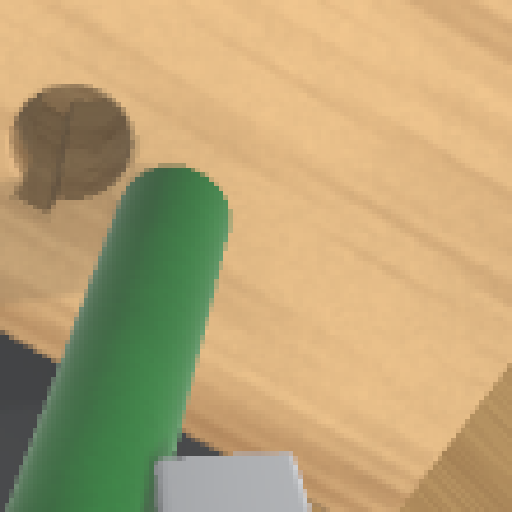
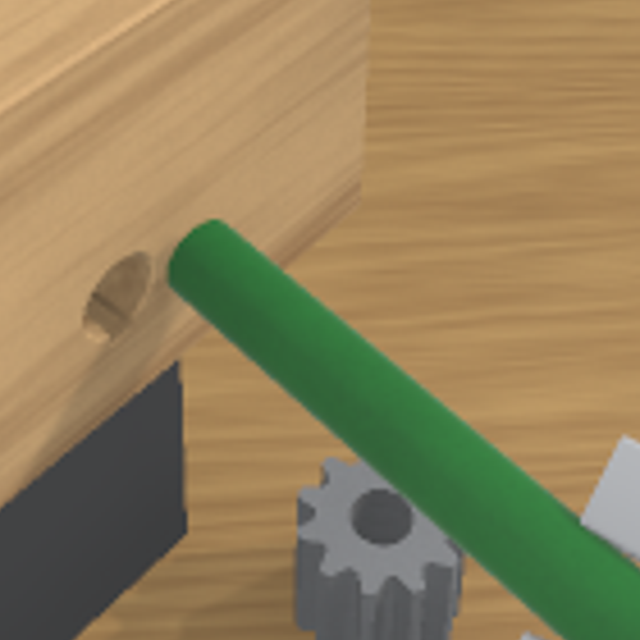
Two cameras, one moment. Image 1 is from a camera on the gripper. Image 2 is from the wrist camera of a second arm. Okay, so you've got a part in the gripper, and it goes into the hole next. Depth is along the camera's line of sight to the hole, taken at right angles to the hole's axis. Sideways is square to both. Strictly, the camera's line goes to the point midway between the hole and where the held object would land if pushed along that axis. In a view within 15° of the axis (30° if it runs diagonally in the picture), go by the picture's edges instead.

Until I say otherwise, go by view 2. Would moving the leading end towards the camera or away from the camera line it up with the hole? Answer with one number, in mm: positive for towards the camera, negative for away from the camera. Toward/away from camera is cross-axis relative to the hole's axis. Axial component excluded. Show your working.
View 2: leading end at (198,255), hole at (120,296)
View 1: leading end at (173,219), hole at (70,145)
Let g be the gap along the axis, d the offset away from view 2's camera, and s the offset downward in view 2
s ≈ -7.4 mm
In view 2 it looks 3.8 mm out along the axis: 0.87 g + 0.5 d + 0.01 s = 3.8
In view 1 it looks 3.9 mm out along the axis: 0.38 g + 0.91 d + 0.16 s = 3.9
Solving: g = 1.6 mm, d = 4.9 mm
Answer: +4.9

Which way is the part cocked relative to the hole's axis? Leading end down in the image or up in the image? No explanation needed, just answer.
Up

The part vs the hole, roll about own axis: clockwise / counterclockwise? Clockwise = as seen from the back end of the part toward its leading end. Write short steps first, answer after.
Across its leading end, its midline runs from (172,289) to (224,222)
Matched to the hole, that would run from (166,277) to (230,234)
So it's rolled about 33° counterclockwise
Answer: Counterclockwise

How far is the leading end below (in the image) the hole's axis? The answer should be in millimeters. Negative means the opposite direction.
-7.4

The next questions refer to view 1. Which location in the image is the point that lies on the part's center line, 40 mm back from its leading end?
(100,457)

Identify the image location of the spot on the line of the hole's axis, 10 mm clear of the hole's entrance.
(61,200)

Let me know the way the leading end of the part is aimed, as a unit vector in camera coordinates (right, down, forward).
[0.12, -0.41, 0.90]

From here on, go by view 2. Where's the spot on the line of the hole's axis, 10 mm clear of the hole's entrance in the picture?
(196,354)

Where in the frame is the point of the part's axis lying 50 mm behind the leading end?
(608,609)

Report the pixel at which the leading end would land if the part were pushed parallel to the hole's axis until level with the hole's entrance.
(186,247)

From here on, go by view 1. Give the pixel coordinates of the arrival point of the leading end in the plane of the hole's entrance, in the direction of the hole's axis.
(174,210)
